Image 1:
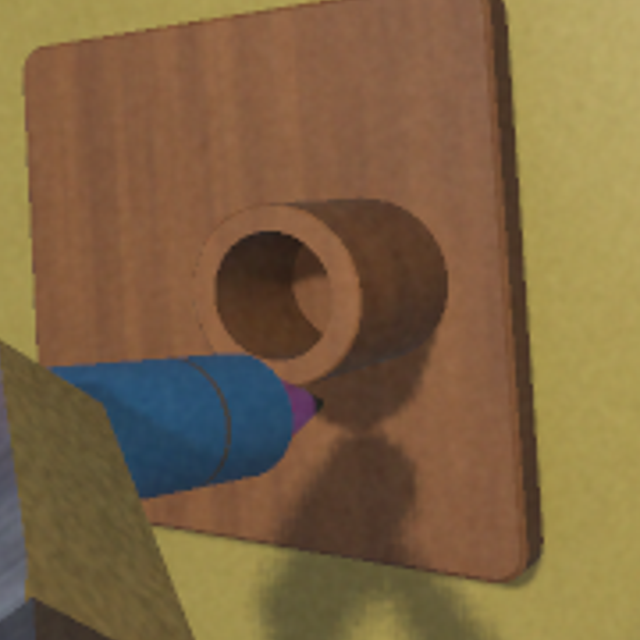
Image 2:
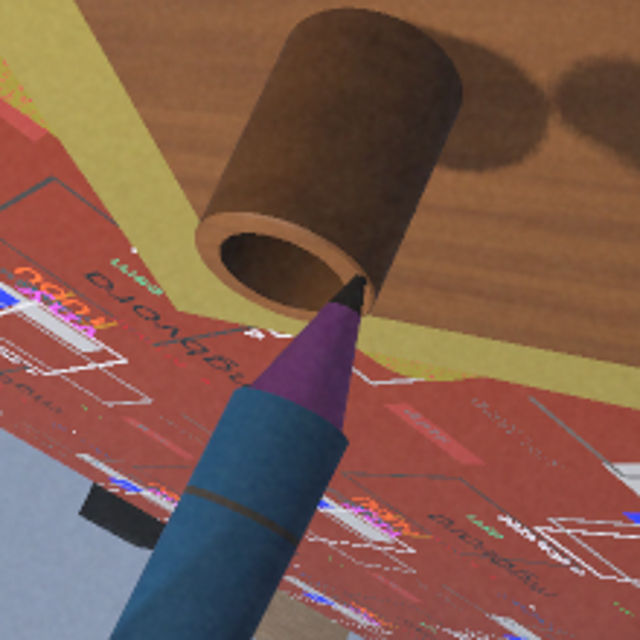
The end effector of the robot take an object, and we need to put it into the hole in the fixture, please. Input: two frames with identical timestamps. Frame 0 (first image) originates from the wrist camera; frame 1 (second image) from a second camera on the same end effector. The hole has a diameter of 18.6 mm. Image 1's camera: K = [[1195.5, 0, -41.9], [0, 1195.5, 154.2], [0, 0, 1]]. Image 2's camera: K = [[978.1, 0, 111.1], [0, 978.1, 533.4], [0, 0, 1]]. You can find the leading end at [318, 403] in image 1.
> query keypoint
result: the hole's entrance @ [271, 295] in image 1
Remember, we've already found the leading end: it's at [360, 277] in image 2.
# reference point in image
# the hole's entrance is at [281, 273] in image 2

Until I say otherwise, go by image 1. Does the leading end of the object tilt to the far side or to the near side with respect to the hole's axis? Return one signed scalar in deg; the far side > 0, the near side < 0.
-2
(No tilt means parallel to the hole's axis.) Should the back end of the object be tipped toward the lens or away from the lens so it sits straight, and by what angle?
Toward the lens, 2°
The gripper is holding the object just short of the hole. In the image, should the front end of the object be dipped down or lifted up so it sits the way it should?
up
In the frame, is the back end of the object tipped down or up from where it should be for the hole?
up
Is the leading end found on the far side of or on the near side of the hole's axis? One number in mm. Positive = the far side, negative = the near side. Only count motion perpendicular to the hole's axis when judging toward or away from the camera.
-3.6
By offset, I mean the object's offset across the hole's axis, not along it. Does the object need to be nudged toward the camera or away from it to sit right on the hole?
Away from it
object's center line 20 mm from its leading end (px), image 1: [236, 414]
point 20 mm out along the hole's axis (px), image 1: [197, 308]
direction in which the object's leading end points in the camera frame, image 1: [0.72, 0.07, 0.69]
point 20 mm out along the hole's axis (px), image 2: [222, 401]
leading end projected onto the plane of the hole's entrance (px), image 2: [369, 258]
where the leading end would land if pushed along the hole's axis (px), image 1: [327, 400]
